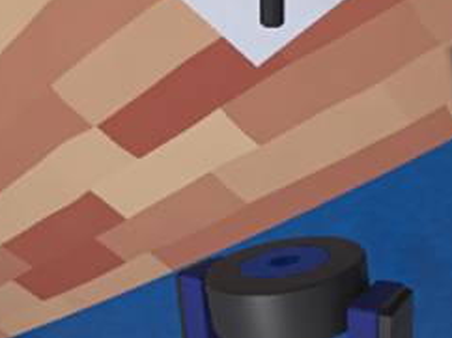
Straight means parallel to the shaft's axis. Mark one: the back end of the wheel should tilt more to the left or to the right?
left

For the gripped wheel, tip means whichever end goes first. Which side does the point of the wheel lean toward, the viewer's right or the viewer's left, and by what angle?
The viewer's left, 10°

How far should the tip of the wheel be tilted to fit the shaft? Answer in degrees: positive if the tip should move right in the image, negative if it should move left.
+10°

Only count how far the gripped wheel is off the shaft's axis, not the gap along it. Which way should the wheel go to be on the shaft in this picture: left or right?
left

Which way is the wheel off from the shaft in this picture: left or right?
right

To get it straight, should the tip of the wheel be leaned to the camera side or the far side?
Lean it 4° to the far side.
